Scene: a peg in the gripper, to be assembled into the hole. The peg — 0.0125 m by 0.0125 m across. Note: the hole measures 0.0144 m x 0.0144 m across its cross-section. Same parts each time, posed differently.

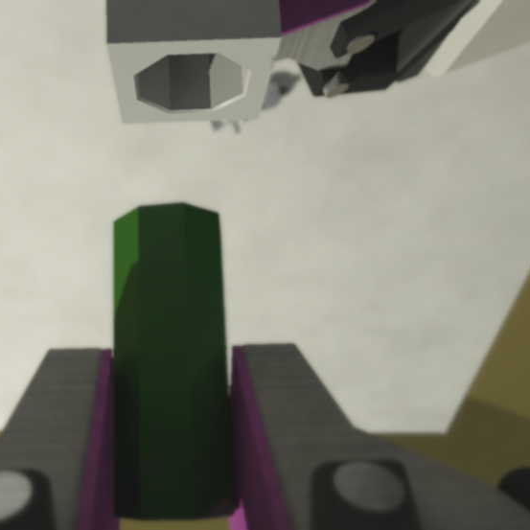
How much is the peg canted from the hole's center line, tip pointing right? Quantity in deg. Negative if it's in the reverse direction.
0
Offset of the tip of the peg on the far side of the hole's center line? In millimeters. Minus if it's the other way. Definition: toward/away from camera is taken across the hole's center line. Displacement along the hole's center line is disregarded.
-4.2
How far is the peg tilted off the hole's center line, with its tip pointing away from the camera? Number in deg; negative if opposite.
5
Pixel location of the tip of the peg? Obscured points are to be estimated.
x=168, y=223
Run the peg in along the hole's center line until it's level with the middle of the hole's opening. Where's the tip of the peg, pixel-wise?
x=164, y=70

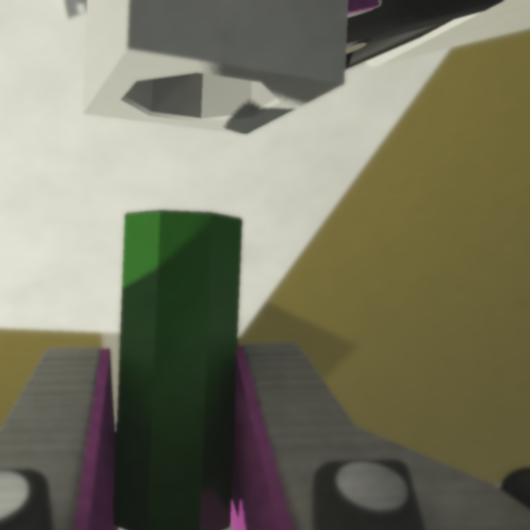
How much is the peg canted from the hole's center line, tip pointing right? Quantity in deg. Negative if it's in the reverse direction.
0
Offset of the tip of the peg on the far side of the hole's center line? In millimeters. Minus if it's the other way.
4.1
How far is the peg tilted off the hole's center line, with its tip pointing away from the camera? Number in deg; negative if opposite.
0
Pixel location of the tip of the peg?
x=182, y=217
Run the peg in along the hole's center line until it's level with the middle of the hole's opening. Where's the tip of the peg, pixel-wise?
x=186, y=111

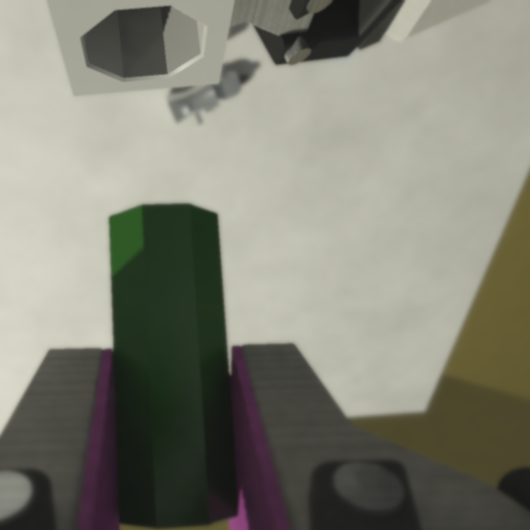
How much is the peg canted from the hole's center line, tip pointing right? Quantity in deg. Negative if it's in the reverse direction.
3
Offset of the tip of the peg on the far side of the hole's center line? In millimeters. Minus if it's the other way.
0.7
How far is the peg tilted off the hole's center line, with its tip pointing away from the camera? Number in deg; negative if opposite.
0
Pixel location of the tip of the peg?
x=162, y=220
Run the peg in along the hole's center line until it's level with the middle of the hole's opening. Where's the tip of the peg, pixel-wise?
x=145, y=50

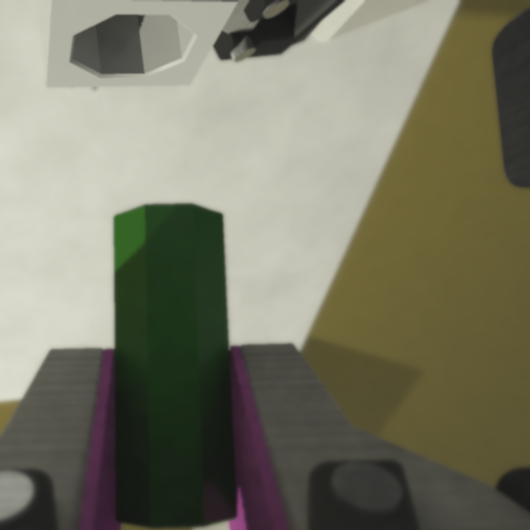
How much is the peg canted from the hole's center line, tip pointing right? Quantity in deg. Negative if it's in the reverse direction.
5
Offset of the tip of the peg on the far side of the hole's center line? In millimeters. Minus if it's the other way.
-1.7
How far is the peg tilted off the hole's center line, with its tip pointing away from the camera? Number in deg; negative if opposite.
5
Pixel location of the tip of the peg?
x=168, y=219
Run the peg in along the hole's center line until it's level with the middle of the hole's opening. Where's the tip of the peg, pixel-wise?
x=145, y=40

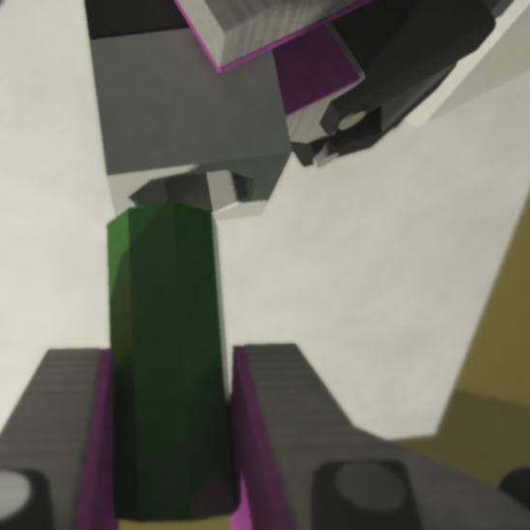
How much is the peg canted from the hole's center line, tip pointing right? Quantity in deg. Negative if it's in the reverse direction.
5
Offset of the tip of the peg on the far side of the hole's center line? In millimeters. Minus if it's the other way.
-2.5
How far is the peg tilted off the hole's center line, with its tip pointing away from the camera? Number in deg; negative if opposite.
3
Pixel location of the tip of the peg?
x=162, y=222
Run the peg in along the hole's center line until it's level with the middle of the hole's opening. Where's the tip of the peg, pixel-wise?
x=158, y=196

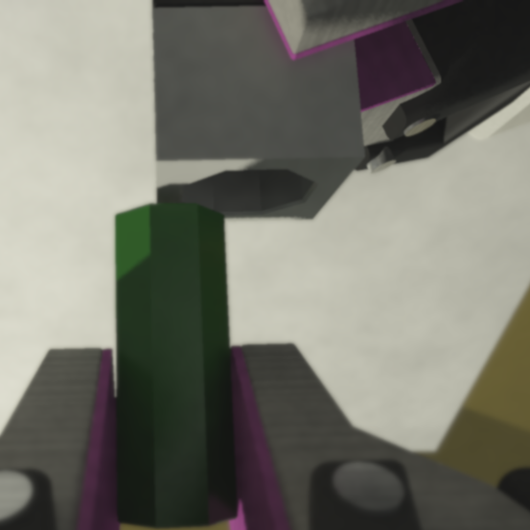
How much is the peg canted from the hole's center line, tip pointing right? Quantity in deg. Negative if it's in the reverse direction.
0
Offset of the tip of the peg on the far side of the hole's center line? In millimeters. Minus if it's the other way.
1.5
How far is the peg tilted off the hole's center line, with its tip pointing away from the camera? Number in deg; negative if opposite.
0
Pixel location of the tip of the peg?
x=167, y=219
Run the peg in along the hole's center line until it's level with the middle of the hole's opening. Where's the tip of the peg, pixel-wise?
x=167, y=203

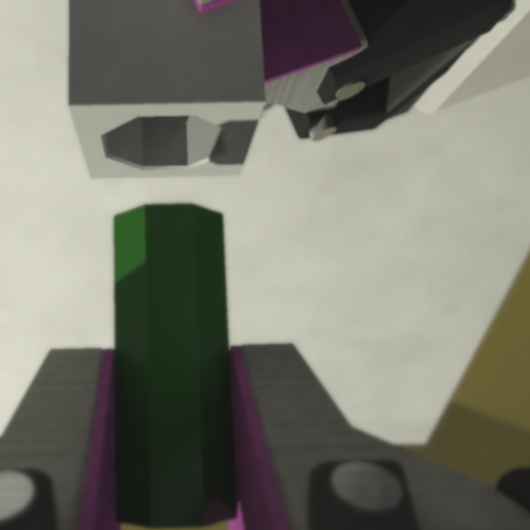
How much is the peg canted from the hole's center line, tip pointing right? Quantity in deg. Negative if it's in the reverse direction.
0
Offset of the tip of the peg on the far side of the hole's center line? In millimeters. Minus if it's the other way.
0.0
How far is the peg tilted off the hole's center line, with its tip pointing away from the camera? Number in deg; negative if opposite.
0
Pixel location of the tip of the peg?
x=168, y=219
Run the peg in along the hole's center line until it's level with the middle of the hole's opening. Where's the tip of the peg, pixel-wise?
x=166, y=145

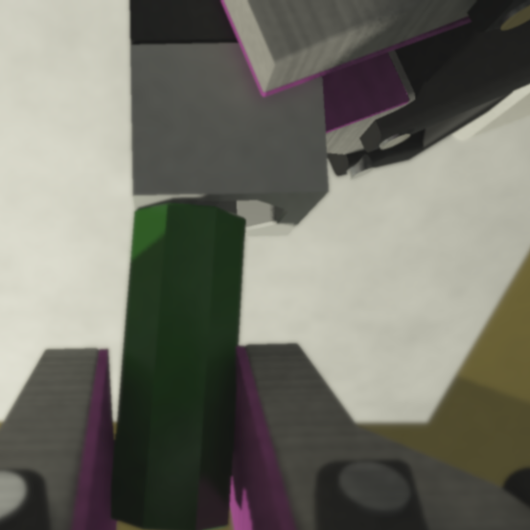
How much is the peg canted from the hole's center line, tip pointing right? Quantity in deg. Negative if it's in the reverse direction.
6
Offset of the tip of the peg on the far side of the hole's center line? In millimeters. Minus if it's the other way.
-3.5
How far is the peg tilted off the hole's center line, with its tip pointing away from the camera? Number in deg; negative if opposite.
0
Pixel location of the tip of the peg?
x=189, y=218
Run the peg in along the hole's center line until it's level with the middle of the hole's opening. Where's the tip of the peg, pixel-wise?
x=188, y=212
